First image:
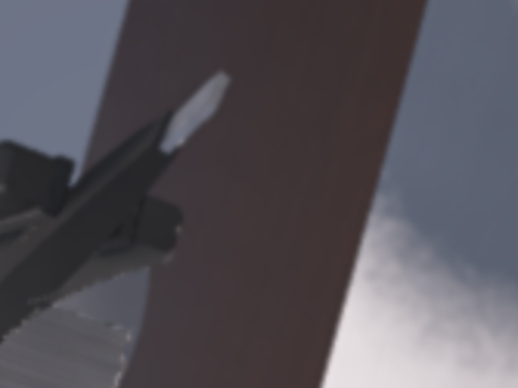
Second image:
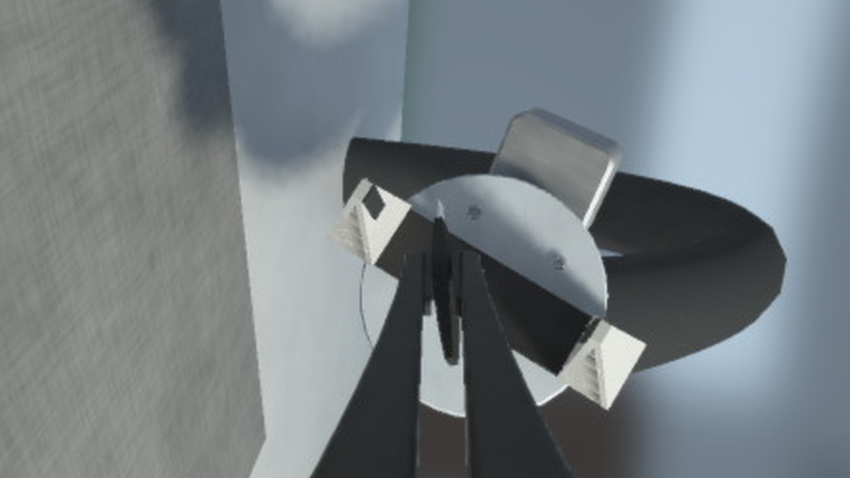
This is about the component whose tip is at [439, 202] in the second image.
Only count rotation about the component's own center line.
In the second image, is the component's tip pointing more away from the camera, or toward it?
Away

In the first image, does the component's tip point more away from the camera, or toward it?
Toward

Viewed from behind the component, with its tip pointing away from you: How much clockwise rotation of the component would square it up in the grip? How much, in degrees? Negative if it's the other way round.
17.8
